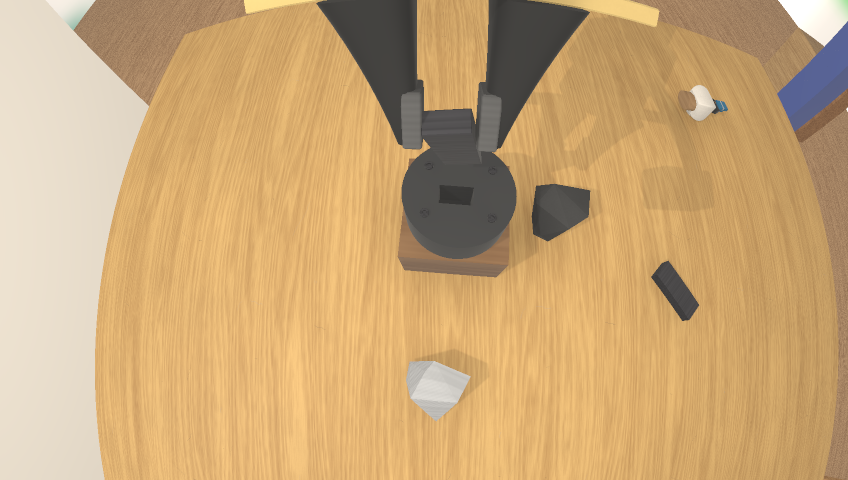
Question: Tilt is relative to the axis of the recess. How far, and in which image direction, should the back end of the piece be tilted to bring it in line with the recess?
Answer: 8° to the right
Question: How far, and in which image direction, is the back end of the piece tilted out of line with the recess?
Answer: 8° to the left
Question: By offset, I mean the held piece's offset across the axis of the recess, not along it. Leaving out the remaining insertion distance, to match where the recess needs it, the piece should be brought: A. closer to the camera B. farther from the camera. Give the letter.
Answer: A
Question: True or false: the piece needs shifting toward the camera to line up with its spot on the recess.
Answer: True
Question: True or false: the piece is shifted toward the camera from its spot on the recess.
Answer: False
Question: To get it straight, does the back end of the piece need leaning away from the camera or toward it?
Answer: Away from the camera
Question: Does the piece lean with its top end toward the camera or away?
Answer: toward
